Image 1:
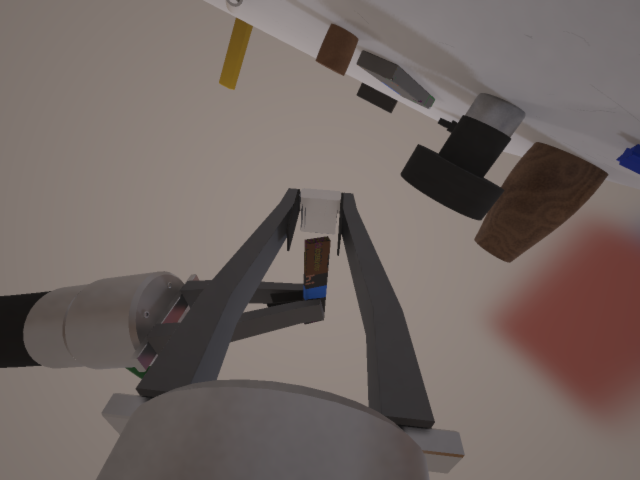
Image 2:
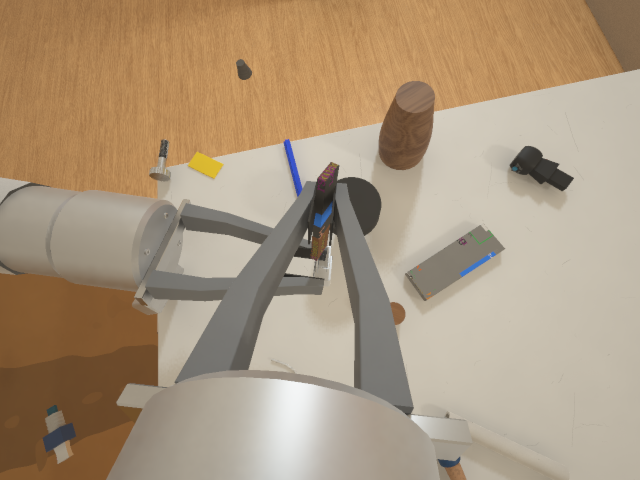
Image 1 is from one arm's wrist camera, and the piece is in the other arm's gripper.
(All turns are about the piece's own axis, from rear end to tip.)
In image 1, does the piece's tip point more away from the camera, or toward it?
Toward
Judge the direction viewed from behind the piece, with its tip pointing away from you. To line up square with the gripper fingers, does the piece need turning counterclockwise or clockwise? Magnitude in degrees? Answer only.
Counterclockwise, 23°
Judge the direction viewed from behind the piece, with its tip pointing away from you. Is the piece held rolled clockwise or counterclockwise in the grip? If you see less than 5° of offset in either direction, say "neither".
Clockwise
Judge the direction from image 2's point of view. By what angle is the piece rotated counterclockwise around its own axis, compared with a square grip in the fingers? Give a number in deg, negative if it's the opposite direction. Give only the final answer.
-23
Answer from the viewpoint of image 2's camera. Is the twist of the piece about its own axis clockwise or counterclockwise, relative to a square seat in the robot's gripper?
Clockwise
